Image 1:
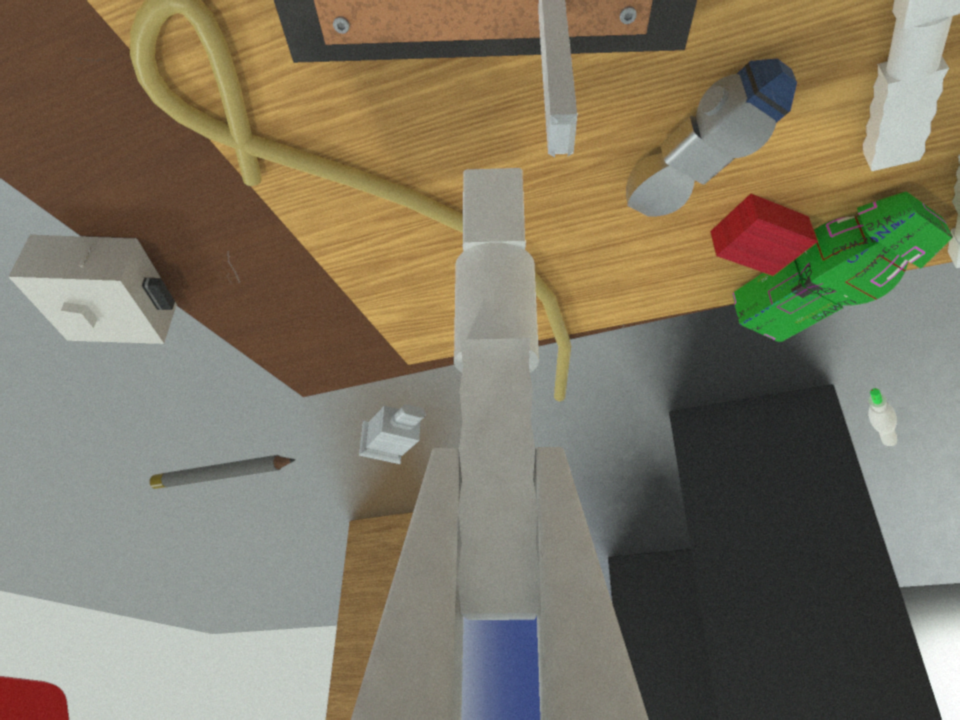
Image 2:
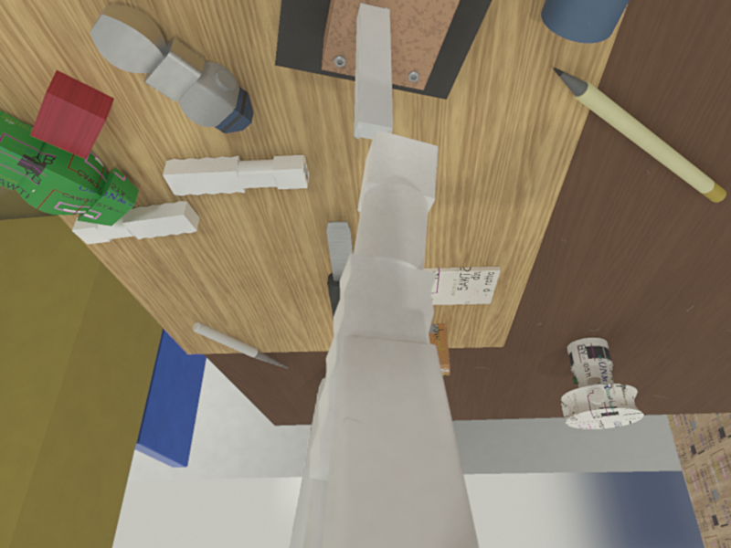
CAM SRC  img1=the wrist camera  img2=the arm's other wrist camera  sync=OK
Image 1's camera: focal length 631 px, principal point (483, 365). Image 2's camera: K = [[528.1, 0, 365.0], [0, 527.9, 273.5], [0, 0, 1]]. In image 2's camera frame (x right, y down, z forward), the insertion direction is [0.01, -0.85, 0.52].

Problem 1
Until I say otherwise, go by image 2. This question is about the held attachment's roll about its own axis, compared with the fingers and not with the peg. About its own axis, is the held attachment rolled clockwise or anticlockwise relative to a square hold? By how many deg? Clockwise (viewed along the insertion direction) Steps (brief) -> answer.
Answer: Across its leading end, its midline runs from (370, 145) to (431, 161)
Square in the fingers, that would run from (370, 145) to (431, 161)
So it's rolled about 0°
Answer: 0 degrees

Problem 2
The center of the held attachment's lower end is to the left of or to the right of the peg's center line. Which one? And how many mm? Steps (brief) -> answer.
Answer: Leading end at (401, 153), peg at (373, 135)
Gap along the axis ≈ 18.1 mm
Pushed straight on, it lands at (399, 97)
Its miss has a component of 26.6 px to the right
Scale that way ≈ 4.03 px/mm
Offset = 26.6 / 4.03 = 6.6 mm
Answer: 6.6 mm right

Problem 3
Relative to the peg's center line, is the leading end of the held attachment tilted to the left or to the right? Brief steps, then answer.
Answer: Leading end at (401, 153)
30 mm back along its center line: (387, 266)
If it were straight, that would be at (405, 268)
The difference has a component of 18.0 px to the left
At about 5.26 px/mm, that's 18.0 / 5.26 = 3.4 mm
Its rear end leans asin(3.4 / 30) = 7° that way, so its leading end points to the right
Answer: right

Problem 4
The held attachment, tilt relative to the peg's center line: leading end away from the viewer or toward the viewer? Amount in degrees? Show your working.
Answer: Leading end at (401, 153)
30 mm back along its center line: (387, 266)
If it were straight, that would be at (405, 268)
The difference has a component of 1.9 px toward the viewer
At about 2.79 px/mm, that's 1.9 / 2.79 = 0.7 mm
Its rear end leans asin(0.7 / 30) = 1° that way, so its leading end points away from the viewer
Answer: 1 degree away

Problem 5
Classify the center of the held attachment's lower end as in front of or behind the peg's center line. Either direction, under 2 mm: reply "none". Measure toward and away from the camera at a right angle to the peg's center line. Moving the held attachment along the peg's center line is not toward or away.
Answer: in front
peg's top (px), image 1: (562, 139)
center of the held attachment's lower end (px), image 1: (493, 195)
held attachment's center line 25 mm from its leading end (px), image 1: (495, 319)
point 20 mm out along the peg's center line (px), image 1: (569, 214)
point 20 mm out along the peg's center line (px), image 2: (373, 195)
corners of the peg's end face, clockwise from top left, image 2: (358, 125), (392, 132), (387, 144), (354, 139)
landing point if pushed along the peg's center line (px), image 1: (493, 127)

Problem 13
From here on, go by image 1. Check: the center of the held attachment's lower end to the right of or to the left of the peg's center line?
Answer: left

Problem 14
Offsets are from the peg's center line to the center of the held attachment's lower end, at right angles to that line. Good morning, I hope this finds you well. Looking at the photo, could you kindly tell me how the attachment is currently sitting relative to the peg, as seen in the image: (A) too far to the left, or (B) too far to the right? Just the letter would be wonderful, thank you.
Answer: A

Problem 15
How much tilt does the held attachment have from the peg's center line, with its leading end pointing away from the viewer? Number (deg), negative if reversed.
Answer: -7
